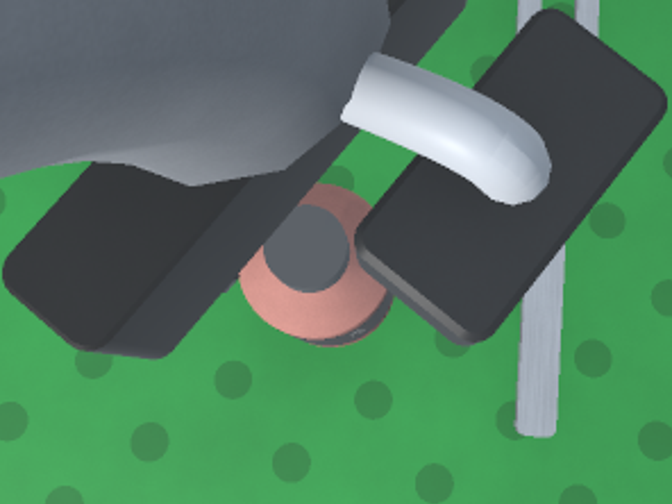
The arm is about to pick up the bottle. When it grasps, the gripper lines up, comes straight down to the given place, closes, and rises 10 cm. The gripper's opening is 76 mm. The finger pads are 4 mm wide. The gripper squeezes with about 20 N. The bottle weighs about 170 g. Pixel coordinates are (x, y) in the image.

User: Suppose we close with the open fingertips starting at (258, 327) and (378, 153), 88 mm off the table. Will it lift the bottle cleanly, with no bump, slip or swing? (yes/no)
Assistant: yes
